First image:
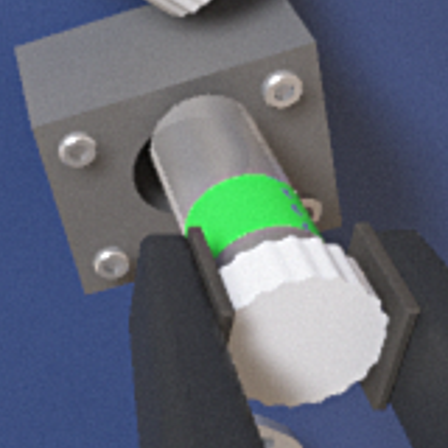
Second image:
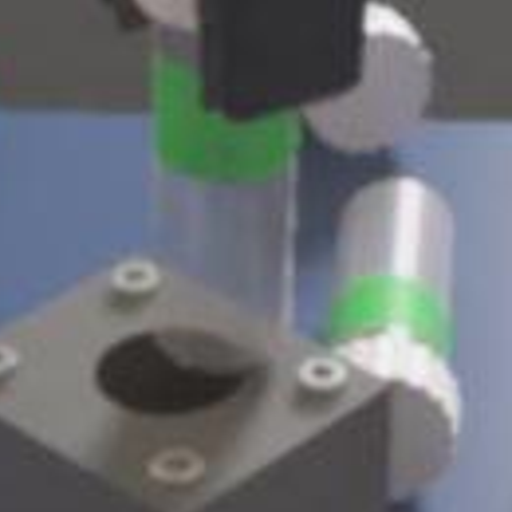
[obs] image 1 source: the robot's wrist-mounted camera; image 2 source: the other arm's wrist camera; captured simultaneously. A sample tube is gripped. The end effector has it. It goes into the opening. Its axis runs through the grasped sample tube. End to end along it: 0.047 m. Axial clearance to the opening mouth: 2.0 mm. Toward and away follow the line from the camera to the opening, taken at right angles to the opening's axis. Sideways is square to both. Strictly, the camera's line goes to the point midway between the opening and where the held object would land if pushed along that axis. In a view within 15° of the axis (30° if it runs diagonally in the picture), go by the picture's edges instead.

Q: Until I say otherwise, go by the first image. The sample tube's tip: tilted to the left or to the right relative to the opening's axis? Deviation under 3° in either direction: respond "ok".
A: ok

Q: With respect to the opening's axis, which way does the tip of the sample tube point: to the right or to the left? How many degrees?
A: left, 1°

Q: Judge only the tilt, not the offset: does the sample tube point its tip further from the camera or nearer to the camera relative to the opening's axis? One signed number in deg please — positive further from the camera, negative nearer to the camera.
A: +2

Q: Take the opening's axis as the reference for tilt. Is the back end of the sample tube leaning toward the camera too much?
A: Yes

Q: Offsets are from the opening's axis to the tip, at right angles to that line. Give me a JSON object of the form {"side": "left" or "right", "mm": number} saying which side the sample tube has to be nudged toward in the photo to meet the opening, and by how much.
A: {"side": "left", "mm": 3.0}

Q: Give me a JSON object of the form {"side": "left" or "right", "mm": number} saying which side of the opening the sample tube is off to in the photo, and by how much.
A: {"side": "right", "mm": 3.0}

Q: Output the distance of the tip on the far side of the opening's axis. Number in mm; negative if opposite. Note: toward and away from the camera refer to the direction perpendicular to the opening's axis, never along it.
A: -5.7

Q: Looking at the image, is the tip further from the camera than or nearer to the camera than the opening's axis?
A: nearer
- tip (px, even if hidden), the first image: (200, 137)
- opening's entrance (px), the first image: (190, 167)
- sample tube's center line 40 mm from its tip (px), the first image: (282, 303)
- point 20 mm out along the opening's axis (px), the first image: (223, 246)
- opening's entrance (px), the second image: (170, 370)
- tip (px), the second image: (221, 339)
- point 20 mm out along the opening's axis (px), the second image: (162, 209)
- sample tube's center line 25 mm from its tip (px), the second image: (225, 130)
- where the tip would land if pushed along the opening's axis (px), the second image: (221, 354)
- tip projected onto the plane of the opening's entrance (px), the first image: (197, 130)

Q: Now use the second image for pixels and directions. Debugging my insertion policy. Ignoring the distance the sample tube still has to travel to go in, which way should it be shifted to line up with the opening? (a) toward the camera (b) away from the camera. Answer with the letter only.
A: a

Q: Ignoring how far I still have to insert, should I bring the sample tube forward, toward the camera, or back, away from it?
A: I should bring it forward.
